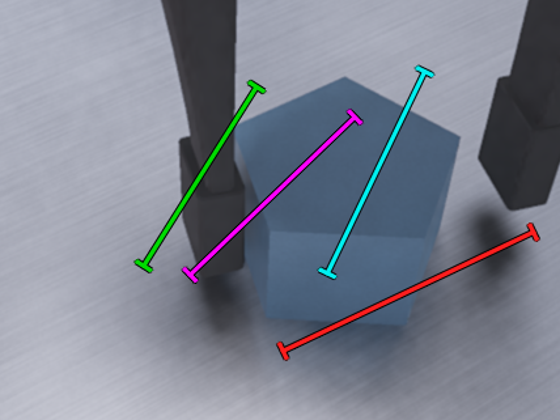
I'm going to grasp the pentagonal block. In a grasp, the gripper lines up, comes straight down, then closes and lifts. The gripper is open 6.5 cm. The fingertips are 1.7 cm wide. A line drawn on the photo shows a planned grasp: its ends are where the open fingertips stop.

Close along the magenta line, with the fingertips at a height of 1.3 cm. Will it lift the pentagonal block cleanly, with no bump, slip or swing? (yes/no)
yes
